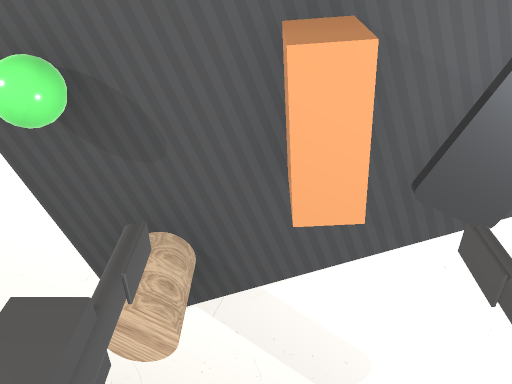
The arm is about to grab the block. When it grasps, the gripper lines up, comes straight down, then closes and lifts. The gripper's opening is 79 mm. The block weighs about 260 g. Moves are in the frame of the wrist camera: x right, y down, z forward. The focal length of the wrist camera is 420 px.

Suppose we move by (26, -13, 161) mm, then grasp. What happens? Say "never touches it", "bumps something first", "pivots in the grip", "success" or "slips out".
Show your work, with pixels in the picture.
Open fingertips: (254, 189) and (378, 189)
Their height above the table: 38 mm
Way in: clear.
The fingers overlap it by 25 mm from their tips.
Width at the pads: 42 mm
Once gripped, the pads press on it head-on.
Weight: about 260 g
Center of mass: (323, 122), 43 mm horizontally from the middle of where it's gripped
The pads can hold that.
Answer: success

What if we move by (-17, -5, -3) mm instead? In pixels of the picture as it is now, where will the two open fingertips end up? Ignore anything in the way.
(76, 215) and (397, 216)

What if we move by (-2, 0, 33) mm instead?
(169, 225) and (407, 225)
